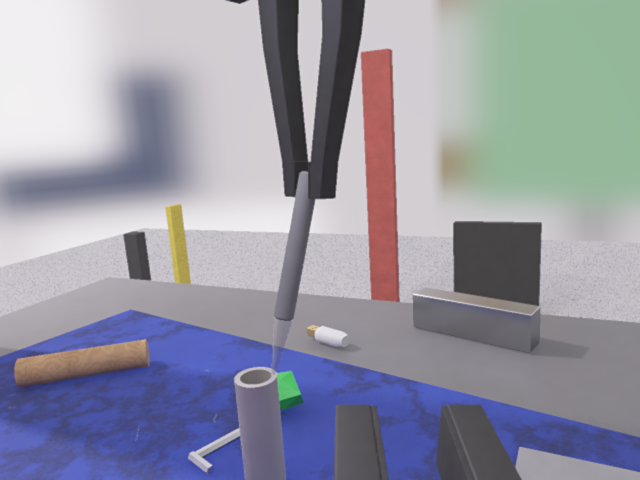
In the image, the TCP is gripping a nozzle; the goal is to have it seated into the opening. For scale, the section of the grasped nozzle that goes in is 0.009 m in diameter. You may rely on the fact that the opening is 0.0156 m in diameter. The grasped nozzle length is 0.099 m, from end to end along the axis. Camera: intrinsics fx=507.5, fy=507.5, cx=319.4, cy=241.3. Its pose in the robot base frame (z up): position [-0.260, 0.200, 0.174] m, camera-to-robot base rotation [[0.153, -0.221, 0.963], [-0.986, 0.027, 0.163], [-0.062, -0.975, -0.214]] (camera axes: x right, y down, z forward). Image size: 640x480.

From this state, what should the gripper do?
Swing the nozzle's top 15° to the left and 8° toward the viewer, pivoting on its tip. Move the nozzle 8.4 mm to the left and 2.4 mm away from the viewer. Then push it straight in.

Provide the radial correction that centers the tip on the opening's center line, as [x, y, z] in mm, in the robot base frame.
[-0.2, 8.8, 0.0]

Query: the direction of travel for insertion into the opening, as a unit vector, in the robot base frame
[0.00, 0.00, -1.00]

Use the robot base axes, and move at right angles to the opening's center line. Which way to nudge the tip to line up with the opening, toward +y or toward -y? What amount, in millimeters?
8.8 mm +y

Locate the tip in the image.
(273, 374)

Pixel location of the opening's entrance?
(255, 376)

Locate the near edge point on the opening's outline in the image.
(256, 384)

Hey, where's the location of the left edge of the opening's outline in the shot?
(239, 378)

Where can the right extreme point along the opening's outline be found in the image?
(271, 374)

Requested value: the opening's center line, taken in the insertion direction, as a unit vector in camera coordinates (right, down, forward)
[0.06, 0.97, 0.21]

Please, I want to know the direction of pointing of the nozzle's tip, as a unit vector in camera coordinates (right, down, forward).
[-0.18, 0.98, 0.04]

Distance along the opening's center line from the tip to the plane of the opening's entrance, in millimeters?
1.4 mm

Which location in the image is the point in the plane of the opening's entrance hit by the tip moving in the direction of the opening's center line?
(273, 376)

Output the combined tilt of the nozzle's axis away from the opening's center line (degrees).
17
